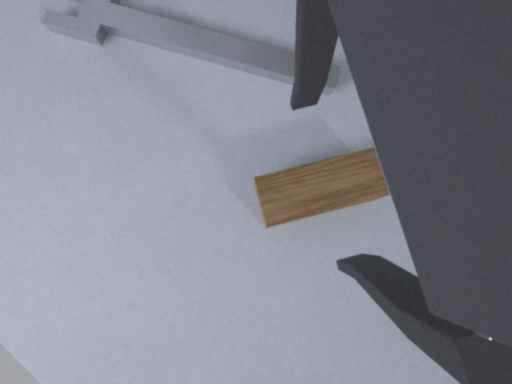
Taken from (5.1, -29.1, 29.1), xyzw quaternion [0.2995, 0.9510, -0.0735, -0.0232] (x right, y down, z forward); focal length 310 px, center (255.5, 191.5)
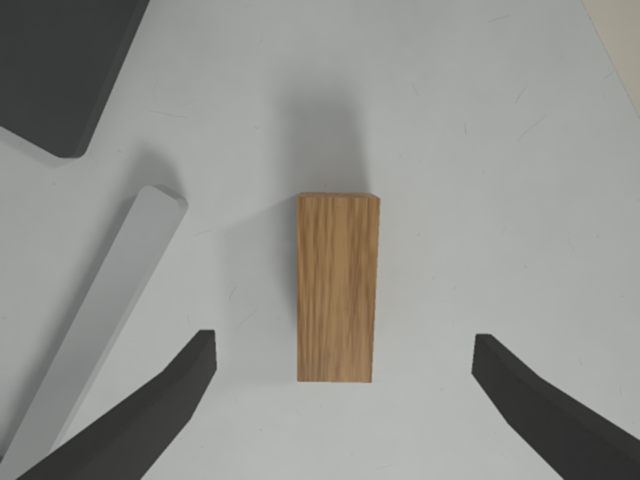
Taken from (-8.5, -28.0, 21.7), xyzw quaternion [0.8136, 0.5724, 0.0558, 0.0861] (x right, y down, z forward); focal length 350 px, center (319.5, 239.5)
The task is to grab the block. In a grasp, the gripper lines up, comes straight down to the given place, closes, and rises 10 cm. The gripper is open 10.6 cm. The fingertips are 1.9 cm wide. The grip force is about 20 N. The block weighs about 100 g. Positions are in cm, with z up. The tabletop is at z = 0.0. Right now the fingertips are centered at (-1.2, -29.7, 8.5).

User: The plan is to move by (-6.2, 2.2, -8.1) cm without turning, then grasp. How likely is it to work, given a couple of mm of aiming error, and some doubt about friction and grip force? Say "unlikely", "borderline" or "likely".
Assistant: borderline

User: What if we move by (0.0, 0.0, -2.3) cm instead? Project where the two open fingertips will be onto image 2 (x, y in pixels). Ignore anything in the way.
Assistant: (230, 326) and (453, 329)

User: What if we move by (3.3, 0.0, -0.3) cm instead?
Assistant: (248, 412) and (490, 416)
